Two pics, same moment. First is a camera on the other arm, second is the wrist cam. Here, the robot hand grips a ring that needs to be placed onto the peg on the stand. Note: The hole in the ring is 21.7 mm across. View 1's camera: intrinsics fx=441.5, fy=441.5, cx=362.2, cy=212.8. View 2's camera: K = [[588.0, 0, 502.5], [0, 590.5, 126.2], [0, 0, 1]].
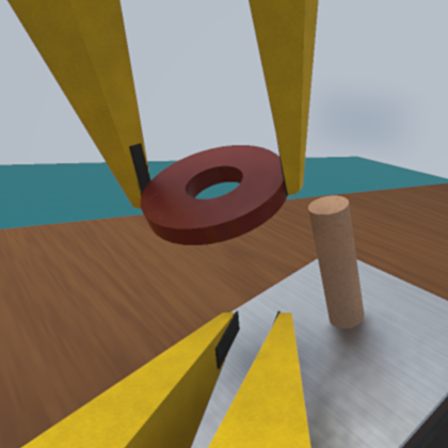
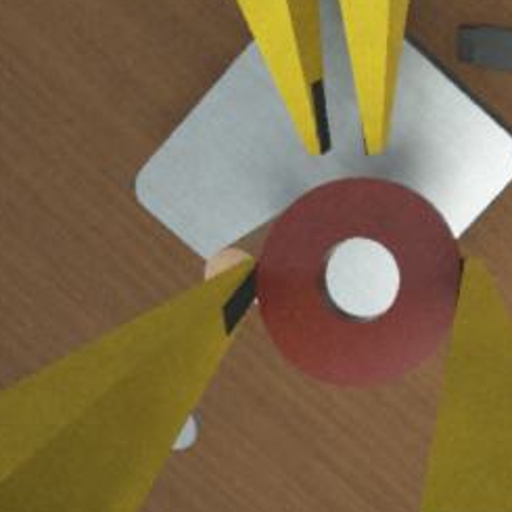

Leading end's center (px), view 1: (220, 198)
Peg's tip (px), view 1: (328, 204)
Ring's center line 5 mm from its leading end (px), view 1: (216, 187)
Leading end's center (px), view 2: (365, 275)
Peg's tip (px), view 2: (232, 275)
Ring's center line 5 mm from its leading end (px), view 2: (360, 278)
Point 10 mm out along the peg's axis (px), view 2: (215, 288)
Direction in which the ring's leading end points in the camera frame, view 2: [0.02, 0.10, 0.99]
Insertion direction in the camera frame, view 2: [0.01, -0.09, 1.00]
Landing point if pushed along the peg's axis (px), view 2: (372, 265)
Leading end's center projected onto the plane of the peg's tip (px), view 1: (226, 217)
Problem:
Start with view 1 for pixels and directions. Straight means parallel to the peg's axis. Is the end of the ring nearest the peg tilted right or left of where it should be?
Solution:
right
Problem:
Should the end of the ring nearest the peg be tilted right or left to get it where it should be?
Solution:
left
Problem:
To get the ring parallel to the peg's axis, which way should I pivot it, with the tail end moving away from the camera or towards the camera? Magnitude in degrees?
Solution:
Away, 11°
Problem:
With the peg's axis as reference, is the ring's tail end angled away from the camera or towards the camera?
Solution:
Towards
